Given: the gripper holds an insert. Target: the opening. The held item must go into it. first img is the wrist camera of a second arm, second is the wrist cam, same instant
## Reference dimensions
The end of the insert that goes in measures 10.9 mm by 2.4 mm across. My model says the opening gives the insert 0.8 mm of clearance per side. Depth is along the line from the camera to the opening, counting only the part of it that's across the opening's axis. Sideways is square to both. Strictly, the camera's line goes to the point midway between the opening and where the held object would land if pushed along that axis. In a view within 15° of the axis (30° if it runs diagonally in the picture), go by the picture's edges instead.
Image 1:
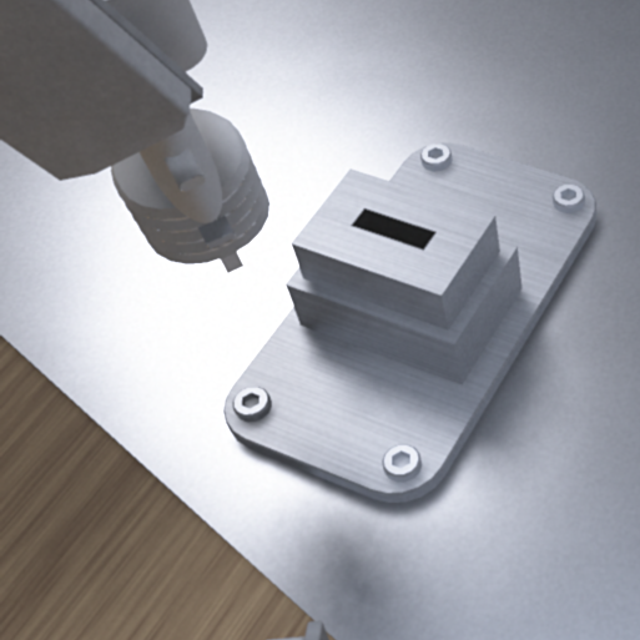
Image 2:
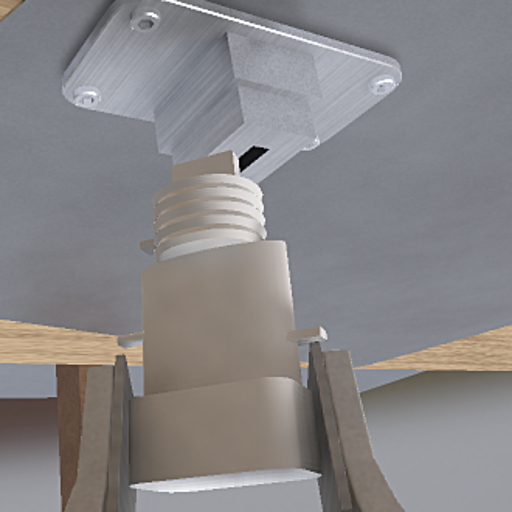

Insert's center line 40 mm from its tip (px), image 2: [221, 409]
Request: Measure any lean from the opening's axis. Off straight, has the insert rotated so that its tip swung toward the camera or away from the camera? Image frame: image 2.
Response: Away from the camera
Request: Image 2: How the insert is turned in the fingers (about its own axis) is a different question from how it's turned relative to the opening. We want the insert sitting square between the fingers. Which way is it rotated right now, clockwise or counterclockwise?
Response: Right now it's rotated counterclockwise, by 21.8°.
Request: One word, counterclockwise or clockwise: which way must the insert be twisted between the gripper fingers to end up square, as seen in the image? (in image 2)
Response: clockwise
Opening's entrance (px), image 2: [243, 162]
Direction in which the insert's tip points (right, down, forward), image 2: [-0.06, -0.89, 0.46]
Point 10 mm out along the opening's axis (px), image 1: [381, 180]
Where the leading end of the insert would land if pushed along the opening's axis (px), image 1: [242, 291]
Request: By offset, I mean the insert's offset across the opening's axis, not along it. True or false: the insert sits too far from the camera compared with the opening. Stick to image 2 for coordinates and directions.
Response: False
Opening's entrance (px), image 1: [393, 228]
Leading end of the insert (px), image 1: [222, 244]
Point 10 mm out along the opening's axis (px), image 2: [251, 208]
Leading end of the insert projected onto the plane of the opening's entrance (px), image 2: [197, 109]
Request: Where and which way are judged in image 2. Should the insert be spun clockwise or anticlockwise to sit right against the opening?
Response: anticlockwise
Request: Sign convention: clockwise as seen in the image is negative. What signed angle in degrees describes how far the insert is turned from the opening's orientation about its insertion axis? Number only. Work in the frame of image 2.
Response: -35.2
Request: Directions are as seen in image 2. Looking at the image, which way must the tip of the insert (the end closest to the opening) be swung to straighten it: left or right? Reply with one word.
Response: left
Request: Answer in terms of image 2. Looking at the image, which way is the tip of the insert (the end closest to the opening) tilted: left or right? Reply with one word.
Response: right
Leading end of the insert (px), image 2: [204, 160]
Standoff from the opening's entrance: 10.0 mm
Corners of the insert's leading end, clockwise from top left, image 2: [173, 165], [231, 149], [236, 156], [179, 171]
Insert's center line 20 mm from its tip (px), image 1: [169, 141]
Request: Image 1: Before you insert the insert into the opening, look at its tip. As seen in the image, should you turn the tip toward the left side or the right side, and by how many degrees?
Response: The left side, 2.4 degrees
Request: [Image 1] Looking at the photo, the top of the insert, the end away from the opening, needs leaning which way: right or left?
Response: right
